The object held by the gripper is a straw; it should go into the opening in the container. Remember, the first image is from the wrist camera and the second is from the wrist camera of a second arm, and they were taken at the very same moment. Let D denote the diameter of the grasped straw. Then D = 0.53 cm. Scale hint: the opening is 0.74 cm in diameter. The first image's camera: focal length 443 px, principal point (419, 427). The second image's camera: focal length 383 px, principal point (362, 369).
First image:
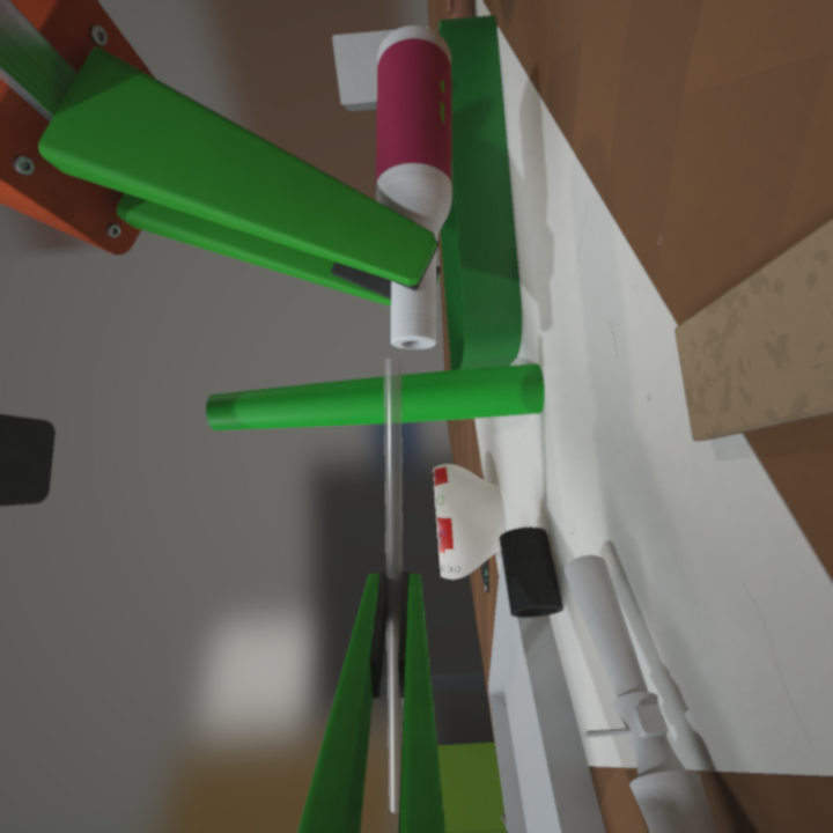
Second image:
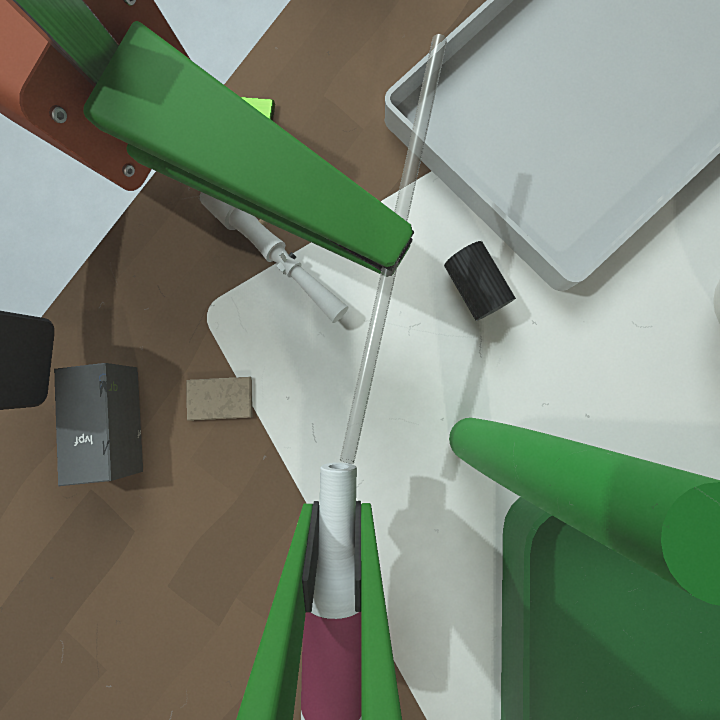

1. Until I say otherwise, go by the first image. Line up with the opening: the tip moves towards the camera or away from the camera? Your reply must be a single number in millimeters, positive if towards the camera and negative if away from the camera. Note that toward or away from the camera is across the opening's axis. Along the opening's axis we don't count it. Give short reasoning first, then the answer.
The first image: tip at (392, 358), opening at (413, 344)
The second image: tip at (347, 461), opening at (338, 466)
Let g be the gap along the axis, d the offset away from the first image's camera, and s the offset to the right in the first image
s ≈ -6.4 mm
In the first image it looks 4.5 mm out along the axis: 0.96 g + 0.27 d + 0.01 s = 4.5
In the second image it looks 2.9 mm across the axis (right is positive): 0.99 d + 0.17 s = 2.9
Solving: g = 3.6 mm, d = 4.0 mm
Answer: +4.0

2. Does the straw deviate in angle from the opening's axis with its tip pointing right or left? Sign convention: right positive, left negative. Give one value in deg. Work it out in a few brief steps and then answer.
Tip at (392, 358)
50 mm back along its center line: (394, 518)
If it were straight, that would be at (391, 525)
The difference has a component of 1.9 px right
At about 3.28 px/mm, that's 1.9 / 3.28 = 0.6 mm
Its back end leans asin(0.6 / 50) = 1° that way, so its tip points left
Answer: -1

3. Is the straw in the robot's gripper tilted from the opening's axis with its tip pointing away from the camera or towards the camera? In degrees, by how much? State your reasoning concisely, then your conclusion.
If it were straight, the straw would be seen about 76° from end-on
It's seen about 87° from end-on
Its back end leans 87 - 76 = 11° away from the camera, so its tip points towards the camera
Answer: Towards, 11°
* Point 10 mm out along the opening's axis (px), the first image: (413, 377)
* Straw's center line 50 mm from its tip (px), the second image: (377, 321)
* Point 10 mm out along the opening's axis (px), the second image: (339, 439)
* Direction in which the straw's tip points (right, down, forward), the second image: [-0.21, 0.98, 0.00]
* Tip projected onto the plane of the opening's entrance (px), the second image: (346, 471)
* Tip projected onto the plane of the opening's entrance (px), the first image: (392, 347)
